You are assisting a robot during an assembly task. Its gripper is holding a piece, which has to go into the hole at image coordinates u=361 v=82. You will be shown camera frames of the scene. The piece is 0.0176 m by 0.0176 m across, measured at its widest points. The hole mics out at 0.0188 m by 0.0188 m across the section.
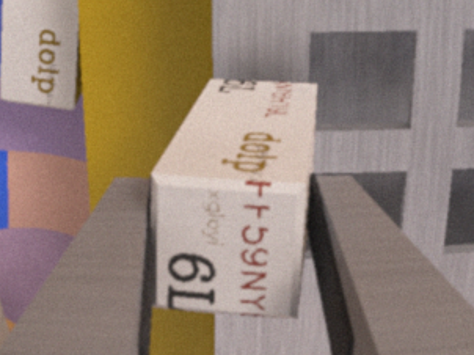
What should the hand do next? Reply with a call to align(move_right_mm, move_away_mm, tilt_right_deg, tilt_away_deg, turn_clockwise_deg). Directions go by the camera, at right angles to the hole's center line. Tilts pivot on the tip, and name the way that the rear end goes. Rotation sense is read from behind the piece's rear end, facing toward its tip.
align(18.2, -2.2, 4, 8, -1)

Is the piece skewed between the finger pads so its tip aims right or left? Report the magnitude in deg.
10° right
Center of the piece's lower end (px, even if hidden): (262,130)
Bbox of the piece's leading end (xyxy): [214, 83, 311, 176]
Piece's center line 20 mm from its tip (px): (250,170)

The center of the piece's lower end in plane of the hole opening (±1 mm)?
No
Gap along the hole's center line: 8.1 mm
